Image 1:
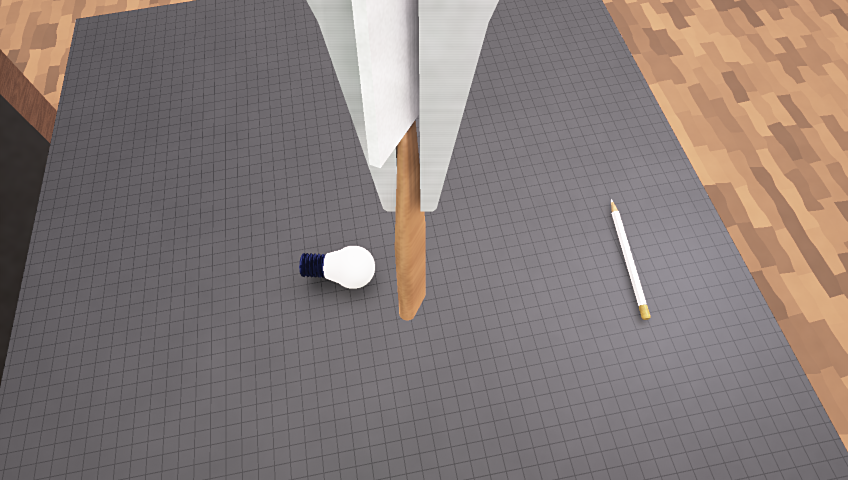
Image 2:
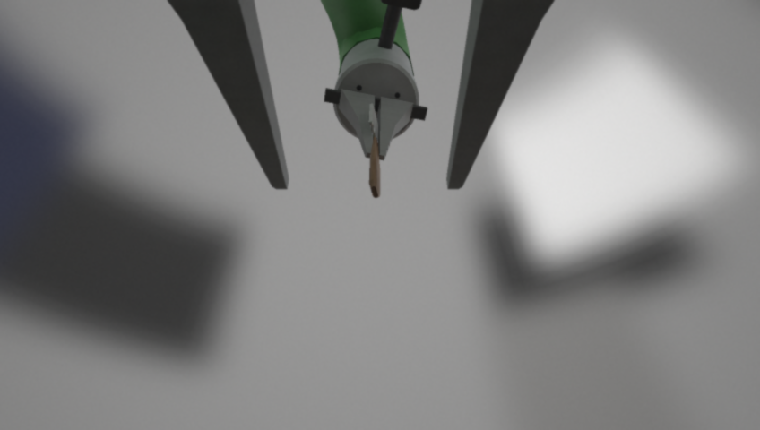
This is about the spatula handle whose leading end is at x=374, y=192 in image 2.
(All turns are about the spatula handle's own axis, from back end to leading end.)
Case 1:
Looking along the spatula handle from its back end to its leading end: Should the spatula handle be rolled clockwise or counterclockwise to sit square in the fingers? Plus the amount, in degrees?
counterclockwise, 24°

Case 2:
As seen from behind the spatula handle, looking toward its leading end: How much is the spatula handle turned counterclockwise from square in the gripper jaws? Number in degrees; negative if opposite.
-24

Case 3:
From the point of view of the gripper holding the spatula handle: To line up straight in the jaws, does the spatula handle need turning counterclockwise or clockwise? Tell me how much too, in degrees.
counterclockwise, 24°

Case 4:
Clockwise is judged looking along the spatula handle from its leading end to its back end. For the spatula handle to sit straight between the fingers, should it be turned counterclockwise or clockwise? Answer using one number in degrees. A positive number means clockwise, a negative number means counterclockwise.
24
